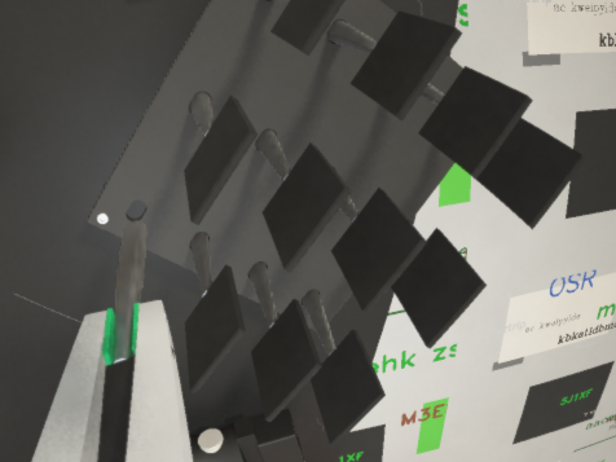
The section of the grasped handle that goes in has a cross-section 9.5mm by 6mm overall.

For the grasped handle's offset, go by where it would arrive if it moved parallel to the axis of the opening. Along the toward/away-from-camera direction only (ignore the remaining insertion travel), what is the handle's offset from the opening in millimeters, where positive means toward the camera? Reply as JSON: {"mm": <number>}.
{"mm": 6}
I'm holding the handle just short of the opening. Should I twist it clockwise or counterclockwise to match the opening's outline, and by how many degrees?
Counterclockwise, 36 degrees.
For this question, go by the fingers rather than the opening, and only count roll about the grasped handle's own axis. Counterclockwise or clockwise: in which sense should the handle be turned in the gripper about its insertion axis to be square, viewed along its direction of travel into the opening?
Clockwise
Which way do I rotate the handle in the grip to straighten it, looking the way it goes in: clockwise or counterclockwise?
clockwise
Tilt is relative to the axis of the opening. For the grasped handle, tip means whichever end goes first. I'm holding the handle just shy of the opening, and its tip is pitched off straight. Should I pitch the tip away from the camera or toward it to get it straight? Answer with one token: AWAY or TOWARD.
AWAY
